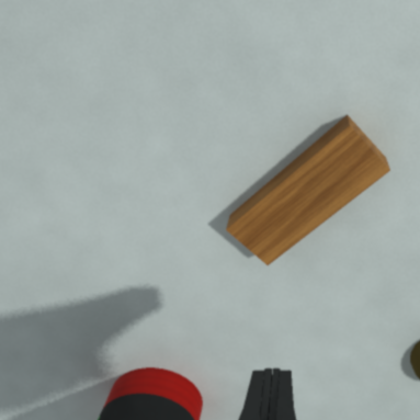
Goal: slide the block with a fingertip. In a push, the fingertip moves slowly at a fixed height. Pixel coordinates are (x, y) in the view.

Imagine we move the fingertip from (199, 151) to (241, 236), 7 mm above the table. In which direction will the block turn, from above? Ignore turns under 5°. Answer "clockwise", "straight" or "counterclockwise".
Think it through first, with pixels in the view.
In the view, it goes mostly down.
The center of mass is at (305, 193).
The push's line passes left of the center of mass.
Pushing down, left of the center of mass, turns it counterclockwise.
Answer: counterclockwise
